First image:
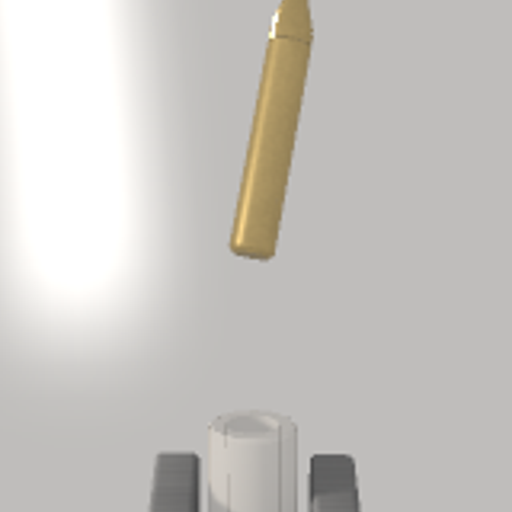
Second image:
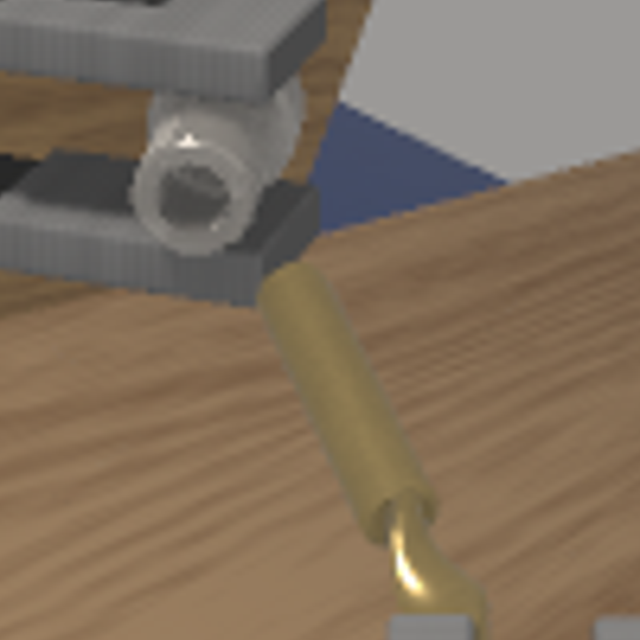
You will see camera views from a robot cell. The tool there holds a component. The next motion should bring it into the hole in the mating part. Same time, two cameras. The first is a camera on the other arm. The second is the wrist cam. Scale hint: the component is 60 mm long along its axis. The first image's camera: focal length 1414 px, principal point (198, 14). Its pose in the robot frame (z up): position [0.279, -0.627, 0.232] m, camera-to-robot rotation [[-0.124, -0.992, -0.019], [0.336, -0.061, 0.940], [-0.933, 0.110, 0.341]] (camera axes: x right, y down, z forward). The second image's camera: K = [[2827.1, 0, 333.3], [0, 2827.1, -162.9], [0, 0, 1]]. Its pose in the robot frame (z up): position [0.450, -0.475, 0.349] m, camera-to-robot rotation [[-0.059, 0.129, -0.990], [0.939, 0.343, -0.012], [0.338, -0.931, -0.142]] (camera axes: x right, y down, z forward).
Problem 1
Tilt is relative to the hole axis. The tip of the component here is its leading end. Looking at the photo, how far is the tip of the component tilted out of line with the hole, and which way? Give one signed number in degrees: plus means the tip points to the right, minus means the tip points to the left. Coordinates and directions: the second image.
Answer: -25°

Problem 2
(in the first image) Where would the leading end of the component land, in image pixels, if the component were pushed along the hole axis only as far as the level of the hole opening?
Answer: (252, 395)

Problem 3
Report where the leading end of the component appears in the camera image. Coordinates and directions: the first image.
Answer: (250, 255)

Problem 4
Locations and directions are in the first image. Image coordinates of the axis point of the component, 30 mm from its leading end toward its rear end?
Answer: (294, 20)

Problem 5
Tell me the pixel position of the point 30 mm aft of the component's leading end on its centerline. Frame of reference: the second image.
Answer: (415, 547)

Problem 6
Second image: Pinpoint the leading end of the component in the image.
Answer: (291, 290)

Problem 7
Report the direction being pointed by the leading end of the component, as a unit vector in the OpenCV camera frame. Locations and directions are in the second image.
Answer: [-0.28, -0.42, 0.86]

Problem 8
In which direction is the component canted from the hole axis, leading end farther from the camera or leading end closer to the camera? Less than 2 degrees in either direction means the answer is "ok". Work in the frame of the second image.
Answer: Closer

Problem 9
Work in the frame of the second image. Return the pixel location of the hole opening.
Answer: (192, 199)

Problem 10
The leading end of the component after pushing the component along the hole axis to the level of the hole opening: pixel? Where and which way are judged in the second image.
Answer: (315, 207)

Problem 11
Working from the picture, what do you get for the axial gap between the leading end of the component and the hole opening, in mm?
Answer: 17 mm

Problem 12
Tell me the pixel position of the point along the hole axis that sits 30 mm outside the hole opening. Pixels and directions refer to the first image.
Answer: (250, 159)

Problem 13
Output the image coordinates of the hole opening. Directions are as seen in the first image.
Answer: (252, 424)

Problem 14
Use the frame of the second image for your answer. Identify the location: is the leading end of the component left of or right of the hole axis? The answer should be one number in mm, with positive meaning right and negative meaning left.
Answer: 9

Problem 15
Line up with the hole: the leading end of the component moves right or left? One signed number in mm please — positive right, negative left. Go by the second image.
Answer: -9
